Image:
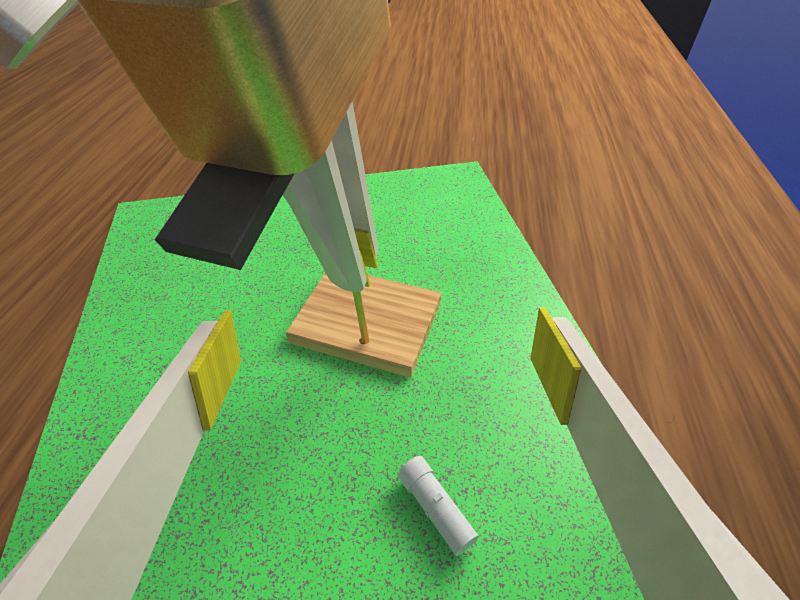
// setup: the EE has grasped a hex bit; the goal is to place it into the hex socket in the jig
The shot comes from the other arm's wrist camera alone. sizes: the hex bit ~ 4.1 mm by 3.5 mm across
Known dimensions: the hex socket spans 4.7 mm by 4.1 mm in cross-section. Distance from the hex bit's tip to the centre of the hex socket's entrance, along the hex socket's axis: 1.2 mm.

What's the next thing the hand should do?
Swing the hex bit's rear end 3.6° to the right, pivoting on its lower end. Roll it 9.7° anticlockwise, as seen from its rear end. Shift the hex bit 1 mm to the left and 2 mm further from the camera. Then slide it straight in.
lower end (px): (366, 341)
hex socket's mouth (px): (363, 340)
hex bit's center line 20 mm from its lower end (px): (361, 315)
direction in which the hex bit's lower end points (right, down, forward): [0.06, 0.68, 0.73]
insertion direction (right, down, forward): [0.00, 0.69, 0.73]
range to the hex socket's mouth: 24.9 cm
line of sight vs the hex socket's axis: 38.7°
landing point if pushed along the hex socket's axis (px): (366, 342)
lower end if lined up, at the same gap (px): (362, 338)
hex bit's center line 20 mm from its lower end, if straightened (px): (363, 315)
